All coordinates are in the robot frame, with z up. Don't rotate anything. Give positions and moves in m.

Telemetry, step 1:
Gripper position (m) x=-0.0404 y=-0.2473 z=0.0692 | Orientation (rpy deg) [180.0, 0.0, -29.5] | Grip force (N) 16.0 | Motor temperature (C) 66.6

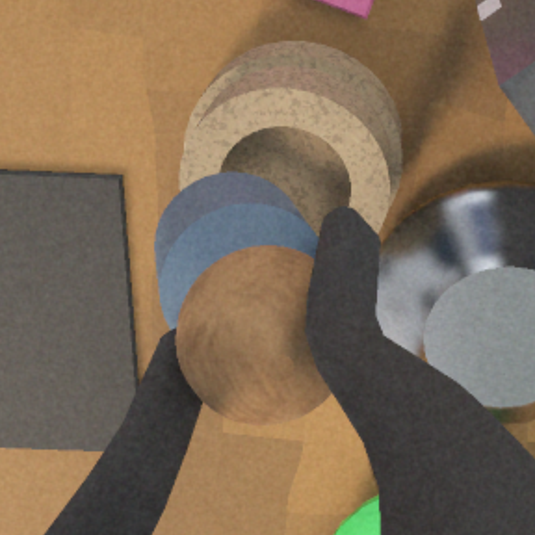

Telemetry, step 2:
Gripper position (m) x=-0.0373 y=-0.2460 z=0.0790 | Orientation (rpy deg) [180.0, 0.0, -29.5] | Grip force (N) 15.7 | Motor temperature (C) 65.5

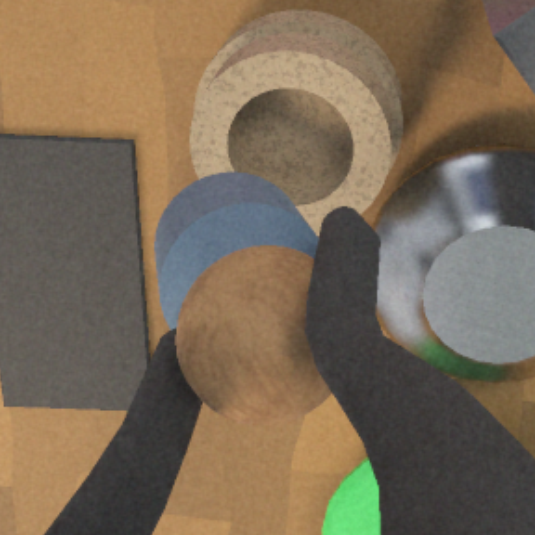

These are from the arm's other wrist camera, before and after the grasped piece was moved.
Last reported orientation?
[180.0, 0.0, -29.5]
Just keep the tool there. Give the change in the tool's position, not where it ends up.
x=0.0000 y=0.0000 z=0.0000
